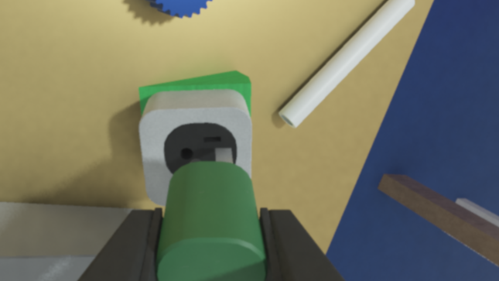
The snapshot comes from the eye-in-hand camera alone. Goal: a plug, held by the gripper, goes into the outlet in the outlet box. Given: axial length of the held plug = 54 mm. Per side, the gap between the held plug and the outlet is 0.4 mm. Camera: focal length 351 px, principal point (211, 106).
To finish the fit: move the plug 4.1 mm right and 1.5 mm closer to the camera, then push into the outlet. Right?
No. That move goes the wrong way. Move the plug 4.1 mm left and 1.5 mm closer to the camera. Then push it straight in.
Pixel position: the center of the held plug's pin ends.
(210, 162)
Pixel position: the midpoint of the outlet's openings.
(200, 153)
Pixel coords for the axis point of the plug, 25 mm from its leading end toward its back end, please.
(210, 203)
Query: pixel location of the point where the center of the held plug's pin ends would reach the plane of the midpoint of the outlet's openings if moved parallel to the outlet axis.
(210, 156)
